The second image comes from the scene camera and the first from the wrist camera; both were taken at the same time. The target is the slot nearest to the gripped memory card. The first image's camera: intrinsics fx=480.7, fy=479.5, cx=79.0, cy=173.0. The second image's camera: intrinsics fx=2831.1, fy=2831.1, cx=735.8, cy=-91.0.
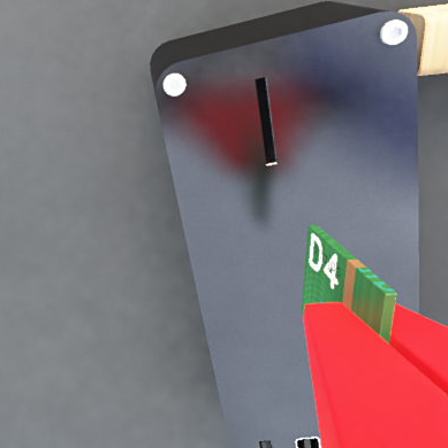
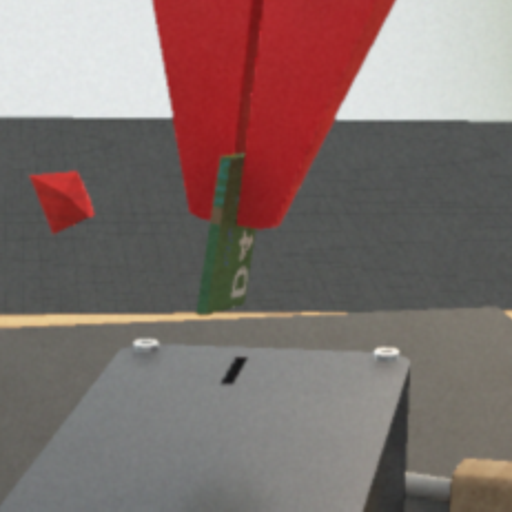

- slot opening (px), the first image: (266, 122)
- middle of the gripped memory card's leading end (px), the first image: (308, 268)
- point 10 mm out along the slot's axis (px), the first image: (276, 134)
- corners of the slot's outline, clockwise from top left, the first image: (255, 79), (265, 77), (276, 162), (267, 164)
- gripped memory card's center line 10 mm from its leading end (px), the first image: (327, 289)
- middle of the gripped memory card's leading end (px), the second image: (220, 309)
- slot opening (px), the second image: (233, 370)
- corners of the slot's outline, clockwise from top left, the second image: (236, 357), (247, 357), (231, 384), (220, 384)
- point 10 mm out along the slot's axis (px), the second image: (235, 325)
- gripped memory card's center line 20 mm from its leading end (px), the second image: (235, 212)
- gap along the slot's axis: 0.0208 m
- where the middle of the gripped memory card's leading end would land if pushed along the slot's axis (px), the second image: (217, 409)
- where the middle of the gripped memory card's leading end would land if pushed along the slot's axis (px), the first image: (284, 227)
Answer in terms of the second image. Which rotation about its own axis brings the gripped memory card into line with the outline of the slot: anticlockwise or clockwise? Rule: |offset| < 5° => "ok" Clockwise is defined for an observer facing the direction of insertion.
anticlockwise
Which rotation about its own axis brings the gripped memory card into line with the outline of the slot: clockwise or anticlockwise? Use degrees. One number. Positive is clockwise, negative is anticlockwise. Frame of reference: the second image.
-11.4
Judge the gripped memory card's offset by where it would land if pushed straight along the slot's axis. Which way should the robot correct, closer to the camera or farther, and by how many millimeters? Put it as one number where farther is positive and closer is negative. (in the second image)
+33.1 mm
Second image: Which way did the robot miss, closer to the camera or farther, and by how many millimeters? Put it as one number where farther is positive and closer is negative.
-33.1 mm
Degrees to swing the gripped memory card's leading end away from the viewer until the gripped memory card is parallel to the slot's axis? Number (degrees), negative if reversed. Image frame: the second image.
+4.1
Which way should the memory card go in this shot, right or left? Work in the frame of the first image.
It should go left.
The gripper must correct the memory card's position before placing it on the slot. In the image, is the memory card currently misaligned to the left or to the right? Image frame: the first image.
To the right
